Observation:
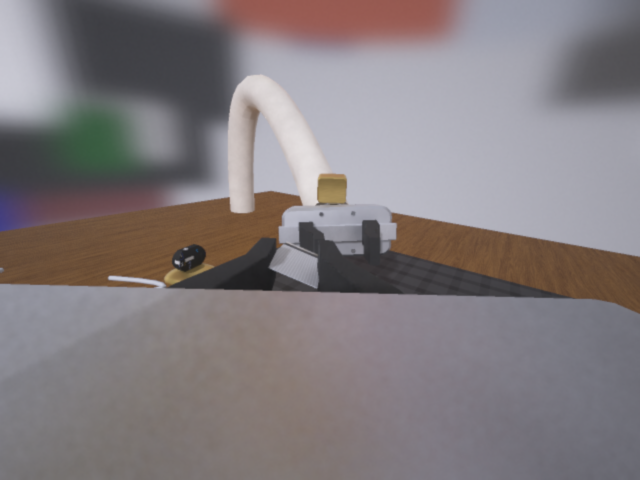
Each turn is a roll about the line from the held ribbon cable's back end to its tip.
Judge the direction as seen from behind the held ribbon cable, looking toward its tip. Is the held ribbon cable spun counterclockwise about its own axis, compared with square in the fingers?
no
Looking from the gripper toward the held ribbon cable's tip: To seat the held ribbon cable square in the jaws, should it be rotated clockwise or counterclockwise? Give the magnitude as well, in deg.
counterclockwise, 20°
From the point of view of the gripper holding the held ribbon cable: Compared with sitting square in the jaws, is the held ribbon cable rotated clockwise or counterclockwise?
clockwise
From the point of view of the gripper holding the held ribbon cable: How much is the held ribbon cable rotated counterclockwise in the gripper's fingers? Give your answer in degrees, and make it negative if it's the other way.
-20
